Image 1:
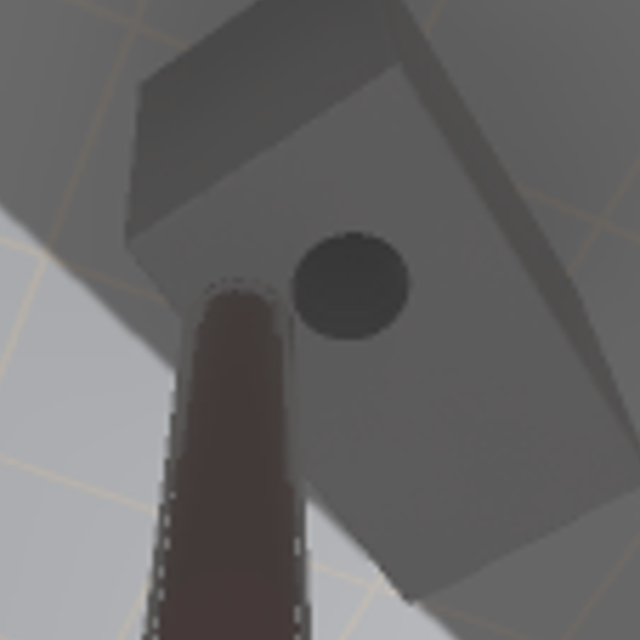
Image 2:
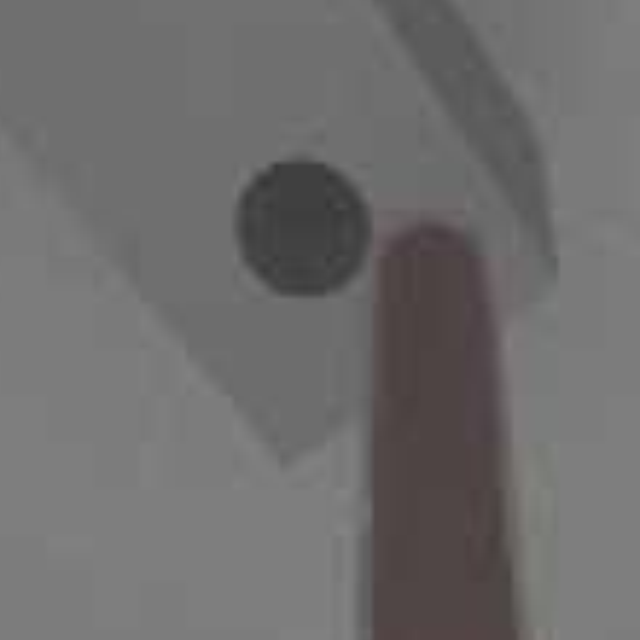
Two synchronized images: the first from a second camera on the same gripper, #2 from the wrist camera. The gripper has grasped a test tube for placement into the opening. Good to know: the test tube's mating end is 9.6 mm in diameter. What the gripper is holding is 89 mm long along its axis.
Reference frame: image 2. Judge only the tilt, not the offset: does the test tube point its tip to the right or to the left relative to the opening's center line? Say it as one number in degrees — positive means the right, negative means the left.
-3.2

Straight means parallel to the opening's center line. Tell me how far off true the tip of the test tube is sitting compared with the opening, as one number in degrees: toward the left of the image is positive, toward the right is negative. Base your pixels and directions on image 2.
3.2°

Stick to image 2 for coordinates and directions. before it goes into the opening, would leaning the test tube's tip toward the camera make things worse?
yes
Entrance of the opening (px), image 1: [350, 288]
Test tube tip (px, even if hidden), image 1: [238, 329]
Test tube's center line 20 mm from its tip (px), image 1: [235, 424]
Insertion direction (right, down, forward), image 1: [0.00, -0.62, 0.79]
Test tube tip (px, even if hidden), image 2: [431, 266]
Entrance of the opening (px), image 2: [303, 230]
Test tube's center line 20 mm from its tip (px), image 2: [436, 412]
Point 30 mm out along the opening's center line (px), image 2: [263, 384]
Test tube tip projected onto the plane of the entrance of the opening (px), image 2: [433, 232]
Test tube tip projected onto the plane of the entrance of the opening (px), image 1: [237, 286]
